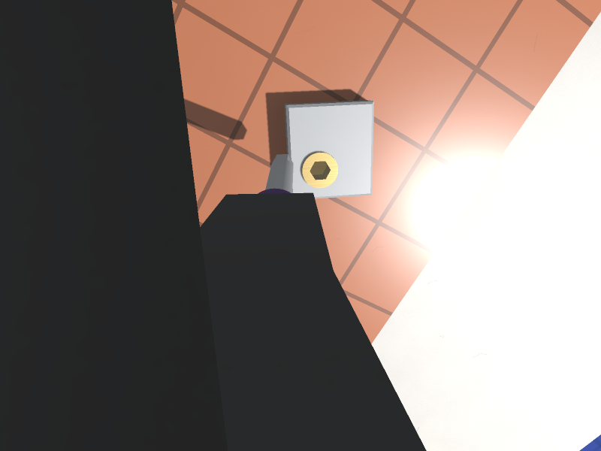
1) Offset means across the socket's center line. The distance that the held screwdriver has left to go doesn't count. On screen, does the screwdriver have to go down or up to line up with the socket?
Down
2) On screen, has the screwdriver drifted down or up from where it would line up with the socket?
Up
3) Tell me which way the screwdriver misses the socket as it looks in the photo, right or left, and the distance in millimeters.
Left, 17.6 millimeters
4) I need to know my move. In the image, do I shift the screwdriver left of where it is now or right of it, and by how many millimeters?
Right of it, 17.6 mm
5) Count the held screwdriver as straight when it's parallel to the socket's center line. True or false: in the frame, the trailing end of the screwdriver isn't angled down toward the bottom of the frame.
False
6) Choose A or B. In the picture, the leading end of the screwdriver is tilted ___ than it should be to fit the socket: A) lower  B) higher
B
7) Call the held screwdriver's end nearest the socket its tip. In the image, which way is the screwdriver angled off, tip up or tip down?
Tip up
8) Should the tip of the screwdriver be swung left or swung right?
It should be swung left.
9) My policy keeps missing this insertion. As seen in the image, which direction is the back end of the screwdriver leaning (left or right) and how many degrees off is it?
Left, 4.9 degrees
